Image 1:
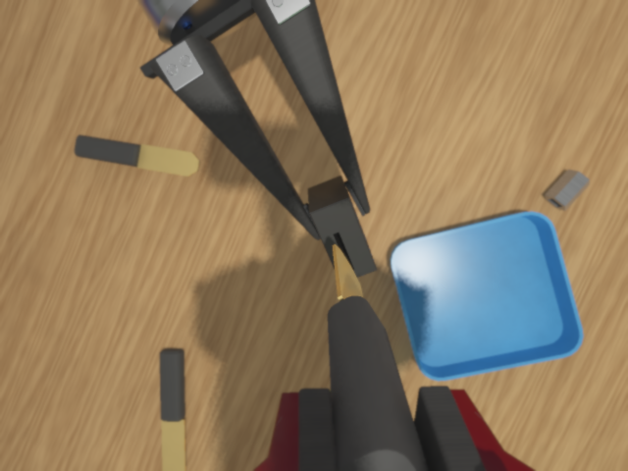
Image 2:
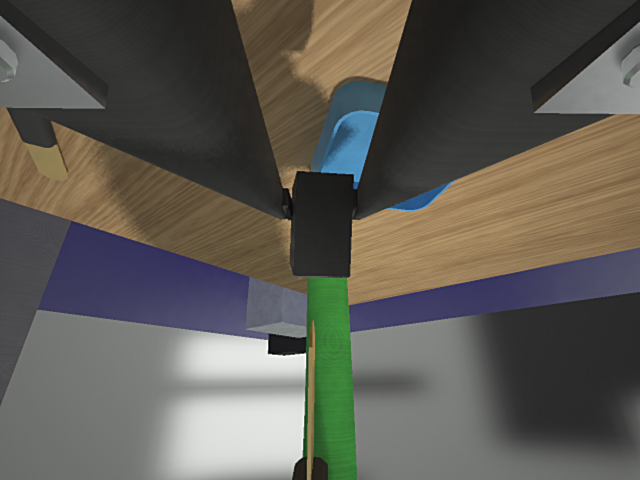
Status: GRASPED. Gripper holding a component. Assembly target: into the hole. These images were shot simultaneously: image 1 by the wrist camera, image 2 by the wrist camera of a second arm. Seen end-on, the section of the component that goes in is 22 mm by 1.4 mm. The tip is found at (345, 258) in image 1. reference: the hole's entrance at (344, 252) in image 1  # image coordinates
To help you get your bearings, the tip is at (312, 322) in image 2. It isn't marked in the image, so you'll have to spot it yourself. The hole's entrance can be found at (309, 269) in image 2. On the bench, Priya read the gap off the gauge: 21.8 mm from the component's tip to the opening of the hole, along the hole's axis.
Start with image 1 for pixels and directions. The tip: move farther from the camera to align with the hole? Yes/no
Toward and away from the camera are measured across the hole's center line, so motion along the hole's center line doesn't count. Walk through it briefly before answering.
Image 1: tip at (345, 258), hole at (344, 252)
Image 2: tip at (312, 322), hole at (309, 269)
Let g be the gap along the axis, d the offset away from image 1's camera, and s the offset to the right in image 1
s ≈ -0.1 mm
In image 1 it looks 2.9 mm out along the axis: 0.47 g + 0.88 d = 2.9
In image 2 it looks 22.6 mm out along the axis: 0.99 g - 0.11 d - 0.03 s = 22.6
Solving: g = 21.9 mm, d = -8.4 mm
Answer: yes
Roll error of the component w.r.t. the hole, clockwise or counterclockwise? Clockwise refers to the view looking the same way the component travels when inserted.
counterclockwise
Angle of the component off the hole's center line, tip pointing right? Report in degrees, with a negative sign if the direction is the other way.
1
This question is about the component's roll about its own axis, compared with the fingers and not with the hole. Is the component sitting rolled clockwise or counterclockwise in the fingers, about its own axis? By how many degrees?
32 deg counterclockwise
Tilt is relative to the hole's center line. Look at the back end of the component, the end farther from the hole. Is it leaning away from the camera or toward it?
Toward it
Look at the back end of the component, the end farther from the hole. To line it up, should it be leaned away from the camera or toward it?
Away
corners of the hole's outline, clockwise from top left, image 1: (332, 234), (338, 231), (354, 269), (349, 271)
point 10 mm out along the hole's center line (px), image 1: (346, 261)
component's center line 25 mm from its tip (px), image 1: (349, 280)
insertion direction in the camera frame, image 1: [-0.04, -0.42, 0.90]
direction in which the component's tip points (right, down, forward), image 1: [0.01, -0.30, 0.95]
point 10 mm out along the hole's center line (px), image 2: (308, 291)
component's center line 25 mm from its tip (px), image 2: (311, 383)
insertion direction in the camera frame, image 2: [0.03, -1.00, -0.02]
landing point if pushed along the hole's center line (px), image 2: (314, 271)
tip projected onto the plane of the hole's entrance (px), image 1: (340, 238)
